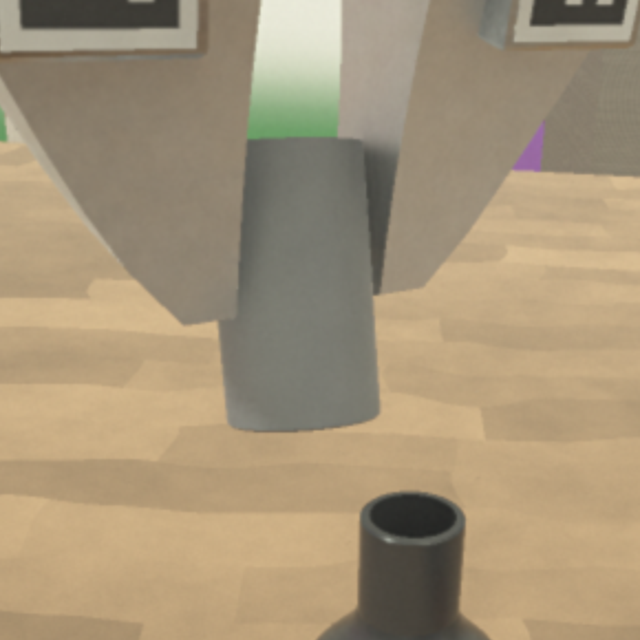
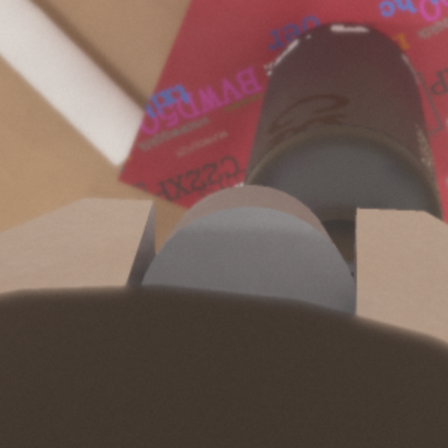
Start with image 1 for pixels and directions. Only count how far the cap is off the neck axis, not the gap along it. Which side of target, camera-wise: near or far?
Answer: Far.
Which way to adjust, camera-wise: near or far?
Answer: Near.
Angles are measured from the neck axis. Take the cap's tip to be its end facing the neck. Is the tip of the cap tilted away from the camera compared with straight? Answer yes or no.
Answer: no
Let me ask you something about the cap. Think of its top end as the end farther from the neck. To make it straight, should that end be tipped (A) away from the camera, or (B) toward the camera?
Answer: B
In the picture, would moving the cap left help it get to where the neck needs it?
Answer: No
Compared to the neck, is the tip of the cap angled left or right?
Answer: Right.
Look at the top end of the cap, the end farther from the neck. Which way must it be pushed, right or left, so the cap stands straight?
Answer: Right
